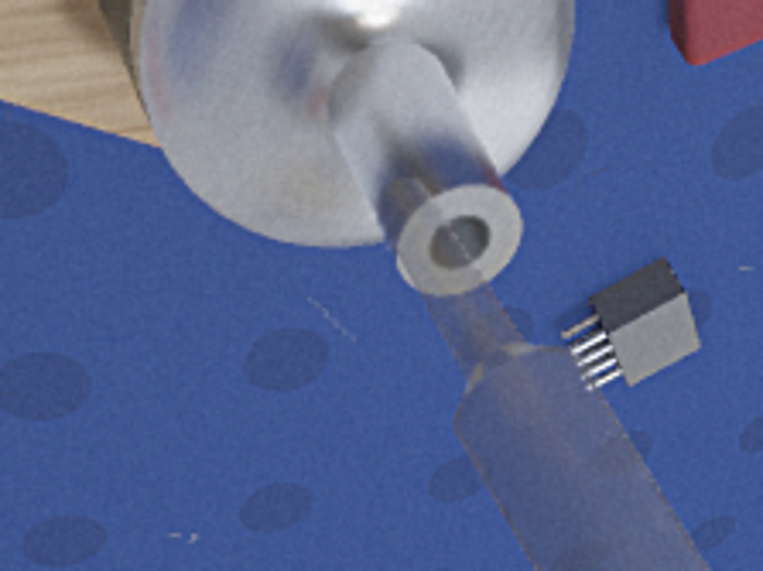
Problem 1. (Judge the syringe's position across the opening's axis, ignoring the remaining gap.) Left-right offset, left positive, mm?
3.0 mm
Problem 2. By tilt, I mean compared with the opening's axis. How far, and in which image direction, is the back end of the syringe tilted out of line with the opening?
4° to the right
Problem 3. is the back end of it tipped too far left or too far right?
right
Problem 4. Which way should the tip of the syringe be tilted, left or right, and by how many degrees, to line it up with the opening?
Right, 4 degrees
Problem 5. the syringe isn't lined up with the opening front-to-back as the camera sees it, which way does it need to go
back, away from the camera
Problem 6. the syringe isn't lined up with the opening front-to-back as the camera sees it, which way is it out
forward, toward the camera
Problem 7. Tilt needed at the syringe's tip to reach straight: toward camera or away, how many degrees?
Away, 8°
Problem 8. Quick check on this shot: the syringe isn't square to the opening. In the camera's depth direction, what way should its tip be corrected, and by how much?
Away from the camera, 8°
